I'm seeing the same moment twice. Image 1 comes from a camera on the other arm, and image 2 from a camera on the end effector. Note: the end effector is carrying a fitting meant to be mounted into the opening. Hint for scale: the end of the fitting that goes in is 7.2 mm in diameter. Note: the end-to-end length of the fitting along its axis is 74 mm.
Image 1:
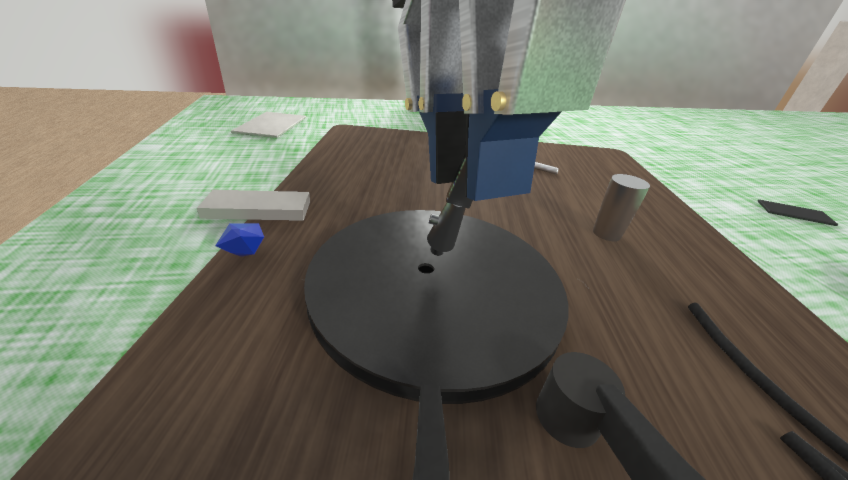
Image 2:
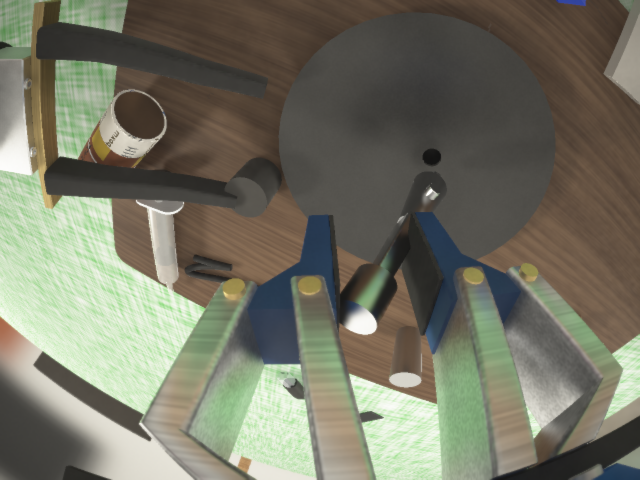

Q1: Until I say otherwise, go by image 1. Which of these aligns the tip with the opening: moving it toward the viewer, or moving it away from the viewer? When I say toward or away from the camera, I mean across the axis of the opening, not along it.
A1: Toward
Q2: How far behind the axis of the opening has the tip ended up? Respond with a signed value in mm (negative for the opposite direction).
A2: 3.4
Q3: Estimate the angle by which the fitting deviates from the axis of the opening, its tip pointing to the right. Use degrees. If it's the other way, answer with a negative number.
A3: -10
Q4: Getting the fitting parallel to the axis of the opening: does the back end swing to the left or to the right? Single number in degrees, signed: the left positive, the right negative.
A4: 10
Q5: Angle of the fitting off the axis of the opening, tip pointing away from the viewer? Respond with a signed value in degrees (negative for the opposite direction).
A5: 15
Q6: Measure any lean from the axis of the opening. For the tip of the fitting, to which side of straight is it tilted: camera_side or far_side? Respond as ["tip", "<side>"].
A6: ["tip", "far_side"]
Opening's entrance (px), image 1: (426, 268)
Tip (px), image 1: (436, 250)
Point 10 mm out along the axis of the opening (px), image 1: (427, 252)
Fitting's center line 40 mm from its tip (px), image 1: (462, 190)
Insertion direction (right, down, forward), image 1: [-0.06, 0.82, 0.57]
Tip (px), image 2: (434, 179)
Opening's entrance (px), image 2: (431, 157)
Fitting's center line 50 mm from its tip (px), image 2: (391, 256)
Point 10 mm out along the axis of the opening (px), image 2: (433, 167)
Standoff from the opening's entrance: 9.3 mm
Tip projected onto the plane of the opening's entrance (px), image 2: (432, 169)
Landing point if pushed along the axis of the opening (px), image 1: (435, 265)
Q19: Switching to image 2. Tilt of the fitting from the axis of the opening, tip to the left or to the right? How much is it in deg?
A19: Right, 18°
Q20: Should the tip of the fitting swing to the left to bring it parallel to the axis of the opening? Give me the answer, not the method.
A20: Yes
